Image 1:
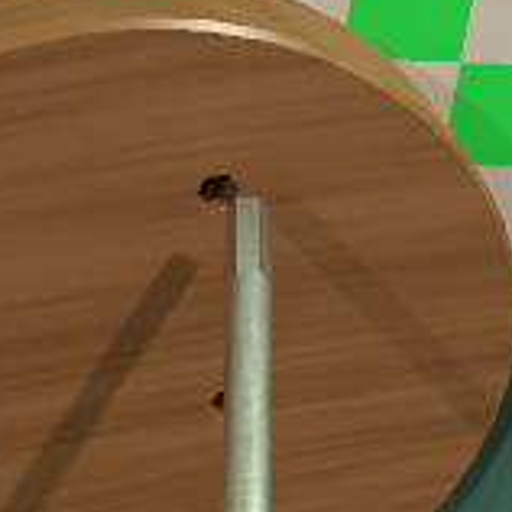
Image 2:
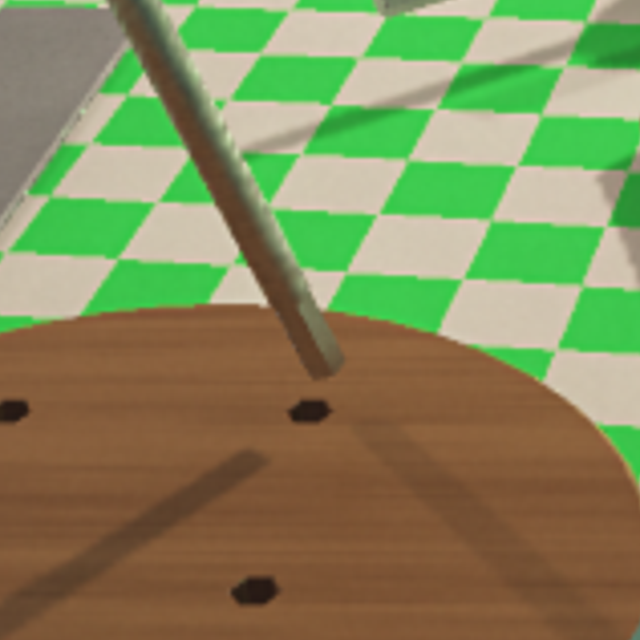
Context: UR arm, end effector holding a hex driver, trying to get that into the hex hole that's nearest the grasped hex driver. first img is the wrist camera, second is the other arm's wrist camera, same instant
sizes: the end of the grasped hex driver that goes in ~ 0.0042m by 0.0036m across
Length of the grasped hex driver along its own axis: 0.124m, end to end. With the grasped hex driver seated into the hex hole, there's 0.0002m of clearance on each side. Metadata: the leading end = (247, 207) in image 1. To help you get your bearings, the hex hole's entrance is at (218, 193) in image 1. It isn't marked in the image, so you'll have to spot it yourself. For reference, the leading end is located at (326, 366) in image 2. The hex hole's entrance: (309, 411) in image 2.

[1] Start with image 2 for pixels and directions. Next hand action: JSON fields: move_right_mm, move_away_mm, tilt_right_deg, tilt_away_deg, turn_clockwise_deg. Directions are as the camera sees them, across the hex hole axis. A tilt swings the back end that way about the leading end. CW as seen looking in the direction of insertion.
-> {"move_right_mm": -2.1, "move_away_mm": -0.2, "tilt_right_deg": 16, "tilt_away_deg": 12, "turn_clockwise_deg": 0}
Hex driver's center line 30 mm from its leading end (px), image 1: (247, 460)
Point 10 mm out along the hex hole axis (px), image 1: (240, 245)
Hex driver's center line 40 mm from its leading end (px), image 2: (163, 56)
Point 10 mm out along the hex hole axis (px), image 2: (299, 320)
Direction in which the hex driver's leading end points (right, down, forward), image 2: [0.29, 0.72, 0.63]
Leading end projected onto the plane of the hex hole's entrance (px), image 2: (331, 407)
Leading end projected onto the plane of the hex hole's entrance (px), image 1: (237, 184)
